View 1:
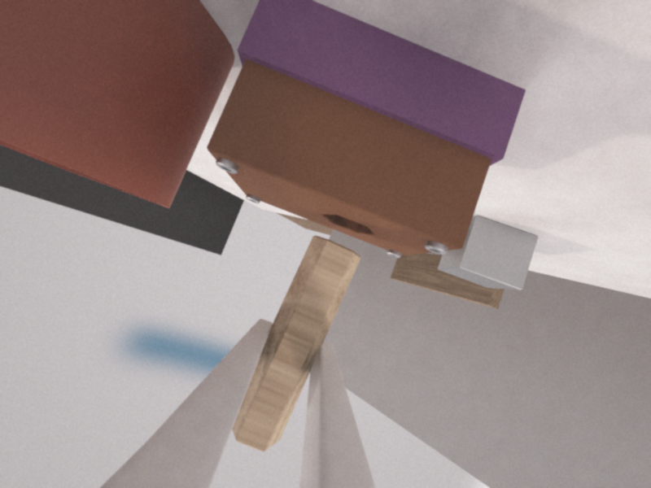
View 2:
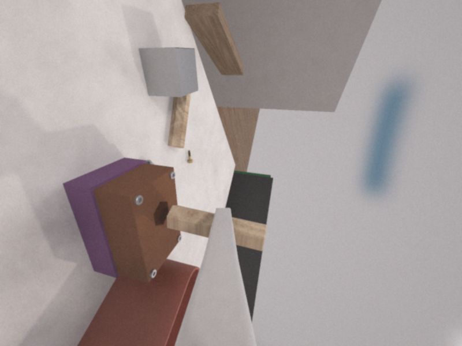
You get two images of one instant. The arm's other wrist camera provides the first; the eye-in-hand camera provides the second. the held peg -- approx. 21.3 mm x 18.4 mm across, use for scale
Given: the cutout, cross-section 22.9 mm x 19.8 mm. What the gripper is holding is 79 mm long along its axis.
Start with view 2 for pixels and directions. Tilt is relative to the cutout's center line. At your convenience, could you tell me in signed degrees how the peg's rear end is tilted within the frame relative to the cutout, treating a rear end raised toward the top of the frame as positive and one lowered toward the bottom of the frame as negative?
-2°
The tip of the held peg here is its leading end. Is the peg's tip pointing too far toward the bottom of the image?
No
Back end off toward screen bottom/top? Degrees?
Toward screen bottom, 2°
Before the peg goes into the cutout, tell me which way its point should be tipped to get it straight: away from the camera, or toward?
Away
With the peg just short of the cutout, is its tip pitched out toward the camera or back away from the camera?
Out toward the camera
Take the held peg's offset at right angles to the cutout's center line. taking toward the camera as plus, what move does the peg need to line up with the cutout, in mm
+1.0 mm
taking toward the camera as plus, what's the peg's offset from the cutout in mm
-1.0 mm
